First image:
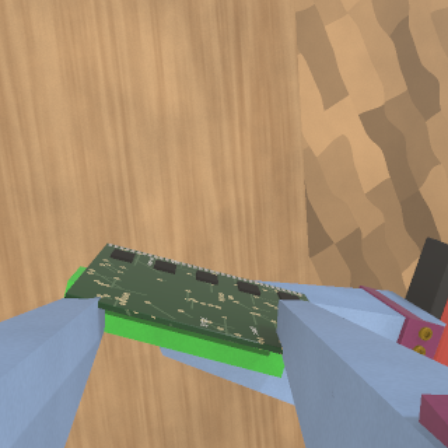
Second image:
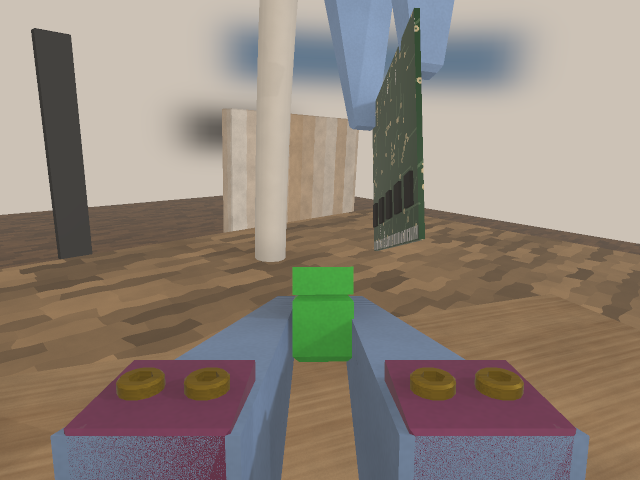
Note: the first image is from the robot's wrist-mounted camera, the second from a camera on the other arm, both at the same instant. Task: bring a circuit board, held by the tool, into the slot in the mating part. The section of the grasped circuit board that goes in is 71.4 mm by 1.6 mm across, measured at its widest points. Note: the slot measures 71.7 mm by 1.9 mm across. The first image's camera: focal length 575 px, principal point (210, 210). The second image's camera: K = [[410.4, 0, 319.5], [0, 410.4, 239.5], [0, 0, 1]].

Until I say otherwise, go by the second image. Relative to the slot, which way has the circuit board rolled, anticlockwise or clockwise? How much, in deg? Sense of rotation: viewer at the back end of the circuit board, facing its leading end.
0°

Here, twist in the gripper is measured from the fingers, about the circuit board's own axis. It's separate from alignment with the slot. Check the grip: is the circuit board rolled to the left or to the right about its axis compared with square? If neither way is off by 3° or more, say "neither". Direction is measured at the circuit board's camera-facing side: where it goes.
left

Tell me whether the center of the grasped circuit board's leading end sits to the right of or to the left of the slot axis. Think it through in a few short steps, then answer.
Leading end at (393, 246), slot at (319, 267)
Gap along the axis ≈ 7.0 mm
Pushed straight in, it lands at (393, 266)
Its miss has a component of 74.6 px to the right
Scale that way ≈ 2.85 px/mm
Offset = 74.6 / 2.85 = 26.2 mm
Answer: right

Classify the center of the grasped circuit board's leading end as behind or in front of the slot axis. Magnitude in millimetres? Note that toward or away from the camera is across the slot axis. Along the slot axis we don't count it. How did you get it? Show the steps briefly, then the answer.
The second image: leading end at (393, 246), slot at (319, 267)
The first image: leading end at (206, 270), slot at (176, 329)
Let g be the gap along the axis, d the offset away from the second image's camera, and s the offset to the right in the second image
s ≈ 26.2 mm
In the second image it looks 7.0 mm out along the axis: 1.0 g = 7.0
In the first image it looks 8.1 mm across the axis (right is positive): -0.96 d + 0.26 s = 8.1
Solving: g = 7.0 mm, d = -1.3 mm
Answer: 1.3 mm in front
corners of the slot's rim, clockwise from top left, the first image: (84, 303), (267, 351), (265, 355), (83, 308)
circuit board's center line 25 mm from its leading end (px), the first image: (207, 289)
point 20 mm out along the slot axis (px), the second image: (318, 211)
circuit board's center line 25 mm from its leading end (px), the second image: (392, 176)
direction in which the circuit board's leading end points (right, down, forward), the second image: [0.01, 1.00, -0.07]
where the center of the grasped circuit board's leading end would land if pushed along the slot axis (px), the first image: (206, 266)

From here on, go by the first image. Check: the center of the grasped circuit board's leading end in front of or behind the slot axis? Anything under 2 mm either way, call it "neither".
in front

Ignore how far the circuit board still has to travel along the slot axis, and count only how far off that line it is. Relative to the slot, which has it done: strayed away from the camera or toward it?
toward

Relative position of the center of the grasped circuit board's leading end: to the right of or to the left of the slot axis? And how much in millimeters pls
9.8 mm right

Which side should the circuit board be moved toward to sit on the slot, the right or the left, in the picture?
left
